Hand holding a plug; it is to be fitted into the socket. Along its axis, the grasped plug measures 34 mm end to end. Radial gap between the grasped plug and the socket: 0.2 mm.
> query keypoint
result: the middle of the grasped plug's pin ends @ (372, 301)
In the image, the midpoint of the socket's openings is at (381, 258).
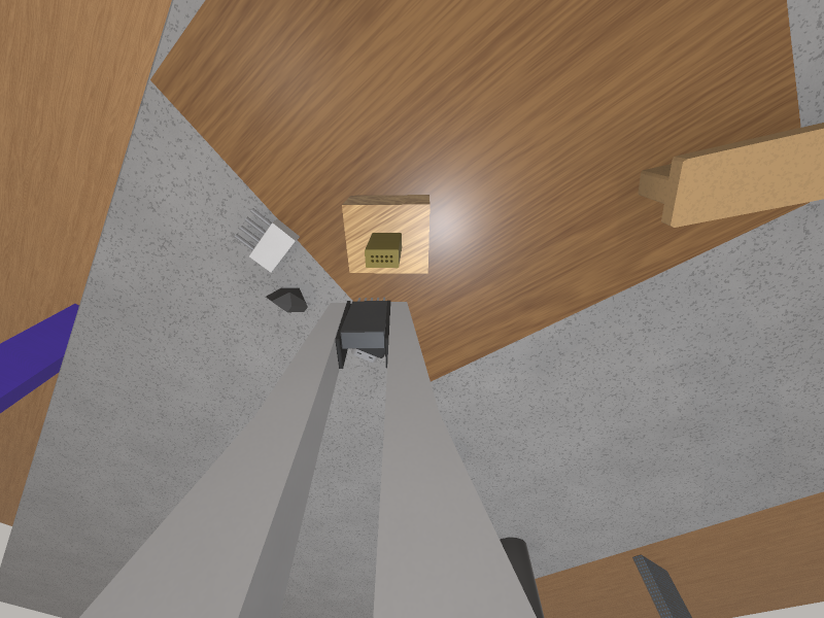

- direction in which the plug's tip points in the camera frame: [0.00, -0.36, 0.93]
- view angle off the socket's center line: 23.8°
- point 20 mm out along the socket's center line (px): (377, 275)
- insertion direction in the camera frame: [0.07, -0.52, 0.85]
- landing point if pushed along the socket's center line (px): (383, 260)
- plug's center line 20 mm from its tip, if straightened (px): (364, 329)
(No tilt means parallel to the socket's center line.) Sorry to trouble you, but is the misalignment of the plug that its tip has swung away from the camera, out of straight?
Yes
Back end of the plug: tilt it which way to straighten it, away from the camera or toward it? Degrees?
Away from the camera, 10.6°
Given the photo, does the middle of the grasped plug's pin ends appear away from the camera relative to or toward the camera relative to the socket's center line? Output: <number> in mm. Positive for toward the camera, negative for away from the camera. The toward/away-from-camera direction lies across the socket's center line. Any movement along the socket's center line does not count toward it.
0
